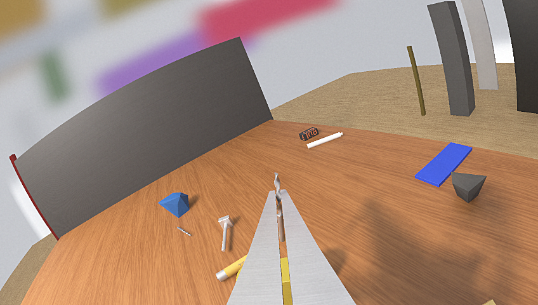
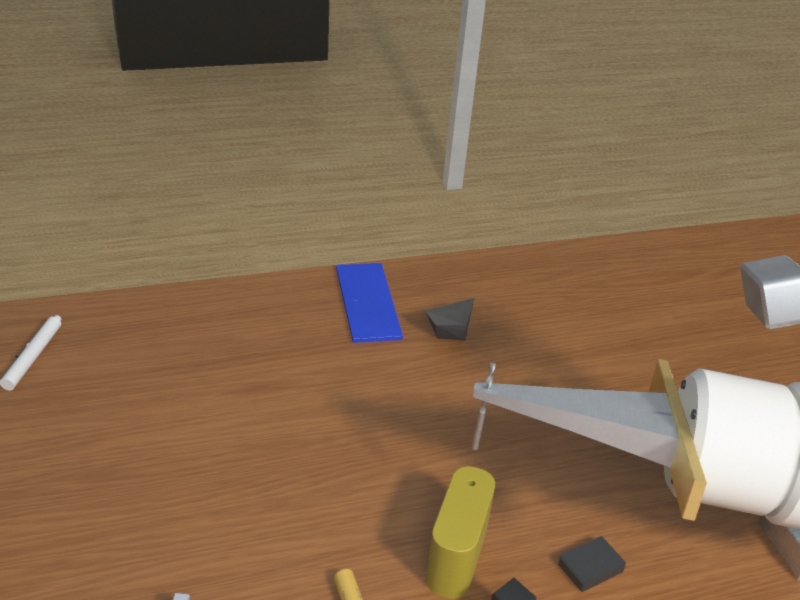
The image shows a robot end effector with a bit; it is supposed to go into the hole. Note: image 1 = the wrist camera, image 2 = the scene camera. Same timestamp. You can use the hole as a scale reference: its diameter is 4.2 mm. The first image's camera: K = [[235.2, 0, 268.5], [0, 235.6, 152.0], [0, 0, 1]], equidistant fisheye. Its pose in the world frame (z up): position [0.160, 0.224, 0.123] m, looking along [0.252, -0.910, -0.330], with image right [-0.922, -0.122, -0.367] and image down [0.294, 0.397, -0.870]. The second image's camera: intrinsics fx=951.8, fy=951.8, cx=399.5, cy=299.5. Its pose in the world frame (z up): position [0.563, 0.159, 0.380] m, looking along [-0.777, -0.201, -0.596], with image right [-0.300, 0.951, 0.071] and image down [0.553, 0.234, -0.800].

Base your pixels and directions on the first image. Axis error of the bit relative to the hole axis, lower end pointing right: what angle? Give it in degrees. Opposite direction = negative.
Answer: -15
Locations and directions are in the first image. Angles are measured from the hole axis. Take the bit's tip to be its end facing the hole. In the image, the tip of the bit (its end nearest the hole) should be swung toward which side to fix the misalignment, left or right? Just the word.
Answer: right
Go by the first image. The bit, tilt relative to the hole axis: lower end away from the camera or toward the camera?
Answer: Away
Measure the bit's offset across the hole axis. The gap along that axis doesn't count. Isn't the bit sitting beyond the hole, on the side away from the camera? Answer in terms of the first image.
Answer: Yes
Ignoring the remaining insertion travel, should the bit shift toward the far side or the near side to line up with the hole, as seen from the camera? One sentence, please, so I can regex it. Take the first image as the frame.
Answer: It should shift toward the near side.
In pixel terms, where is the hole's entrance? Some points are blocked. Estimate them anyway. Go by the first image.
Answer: [295, 266]
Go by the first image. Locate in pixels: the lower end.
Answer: [282, 240]
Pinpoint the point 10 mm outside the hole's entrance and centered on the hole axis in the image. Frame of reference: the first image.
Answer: [291, 257]
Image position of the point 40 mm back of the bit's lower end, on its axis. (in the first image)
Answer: [277, 189]
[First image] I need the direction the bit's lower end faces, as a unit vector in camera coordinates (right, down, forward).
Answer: [0.10, 0.92, 0.39]
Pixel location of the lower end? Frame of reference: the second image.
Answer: [474, 448]
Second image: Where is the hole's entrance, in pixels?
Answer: [471, 482]
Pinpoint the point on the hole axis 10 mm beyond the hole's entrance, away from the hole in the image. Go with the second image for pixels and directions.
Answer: [473, 470]
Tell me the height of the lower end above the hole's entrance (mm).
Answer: 26.4 mm
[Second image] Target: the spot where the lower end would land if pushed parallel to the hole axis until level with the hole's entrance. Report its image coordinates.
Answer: [468, 483]
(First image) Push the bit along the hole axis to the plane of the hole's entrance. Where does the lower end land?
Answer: [294, 265]
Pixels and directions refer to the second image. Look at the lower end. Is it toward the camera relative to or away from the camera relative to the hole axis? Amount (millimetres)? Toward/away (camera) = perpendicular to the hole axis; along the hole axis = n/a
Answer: Toward, 0.4 mm
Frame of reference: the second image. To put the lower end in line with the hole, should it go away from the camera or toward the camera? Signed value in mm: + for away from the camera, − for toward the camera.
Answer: 0.4
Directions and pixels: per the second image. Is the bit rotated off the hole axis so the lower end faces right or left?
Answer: Left
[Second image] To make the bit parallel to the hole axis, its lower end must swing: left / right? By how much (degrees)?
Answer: Right, 2°
